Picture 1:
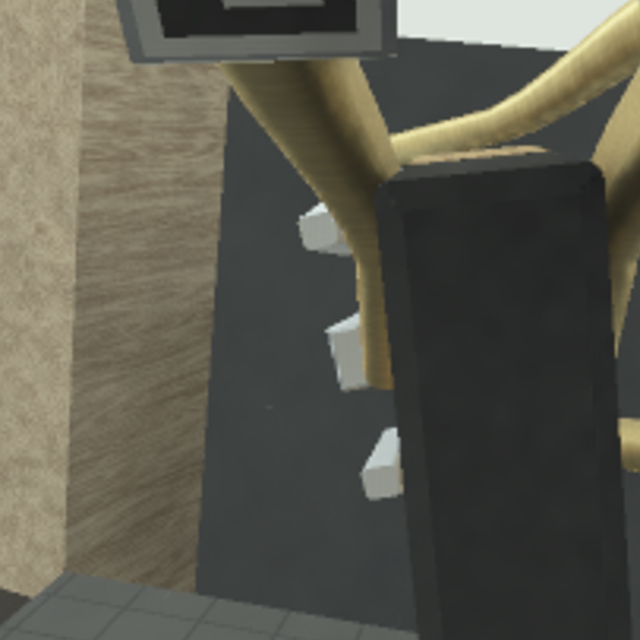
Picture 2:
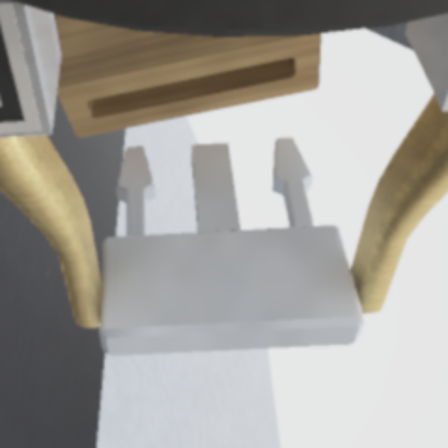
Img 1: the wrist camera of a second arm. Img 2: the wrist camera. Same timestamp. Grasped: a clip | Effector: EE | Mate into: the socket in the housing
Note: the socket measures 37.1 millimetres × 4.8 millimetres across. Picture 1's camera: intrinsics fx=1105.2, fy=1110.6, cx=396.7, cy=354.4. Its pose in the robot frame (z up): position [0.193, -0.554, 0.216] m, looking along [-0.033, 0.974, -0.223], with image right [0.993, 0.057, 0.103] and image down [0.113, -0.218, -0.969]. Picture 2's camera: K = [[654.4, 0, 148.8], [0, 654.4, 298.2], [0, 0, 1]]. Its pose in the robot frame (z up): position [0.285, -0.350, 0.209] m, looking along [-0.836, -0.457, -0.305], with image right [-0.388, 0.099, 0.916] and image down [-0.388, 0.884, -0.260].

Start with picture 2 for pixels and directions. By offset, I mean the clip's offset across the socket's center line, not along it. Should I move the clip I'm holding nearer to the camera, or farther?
I should move it nearer.
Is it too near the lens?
No
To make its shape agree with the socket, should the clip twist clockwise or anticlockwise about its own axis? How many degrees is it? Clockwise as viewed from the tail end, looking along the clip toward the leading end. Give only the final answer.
Anticlockwise, 8.5°
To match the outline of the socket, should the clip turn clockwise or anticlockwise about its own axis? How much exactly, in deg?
Anticlockwise, 8.5°
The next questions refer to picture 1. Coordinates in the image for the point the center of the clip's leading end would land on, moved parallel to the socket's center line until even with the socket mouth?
(348, 361)
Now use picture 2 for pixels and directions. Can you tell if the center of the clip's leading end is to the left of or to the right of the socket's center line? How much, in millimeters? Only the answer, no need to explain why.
Right, 1.8 mm
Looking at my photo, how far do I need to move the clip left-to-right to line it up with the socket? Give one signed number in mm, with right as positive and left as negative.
-1.8 mm
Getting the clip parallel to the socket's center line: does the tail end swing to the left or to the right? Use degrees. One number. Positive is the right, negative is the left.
1.7
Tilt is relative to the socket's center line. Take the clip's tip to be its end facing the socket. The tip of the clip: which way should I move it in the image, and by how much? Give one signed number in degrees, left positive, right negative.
1.7°
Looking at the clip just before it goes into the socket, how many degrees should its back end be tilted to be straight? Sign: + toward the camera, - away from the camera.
-11.6°
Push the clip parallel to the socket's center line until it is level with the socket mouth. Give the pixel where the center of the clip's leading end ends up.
(208, 144)
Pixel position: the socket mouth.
(190, 89)
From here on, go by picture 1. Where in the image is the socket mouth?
(492, 361)
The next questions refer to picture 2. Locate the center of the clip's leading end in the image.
(209, 149)
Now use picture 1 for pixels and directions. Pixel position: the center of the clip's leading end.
(349, 358)
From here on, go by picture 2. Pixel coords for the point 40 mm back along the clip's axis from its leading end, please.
(228, 312)
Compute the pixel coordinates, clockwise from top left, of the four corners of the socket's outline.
(85, 101), (295, 56), (295, 77), (92, 119)
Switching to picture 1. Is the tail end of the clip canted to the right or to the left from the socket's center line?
Right
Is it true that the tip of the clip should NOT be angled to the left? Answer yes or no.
yes
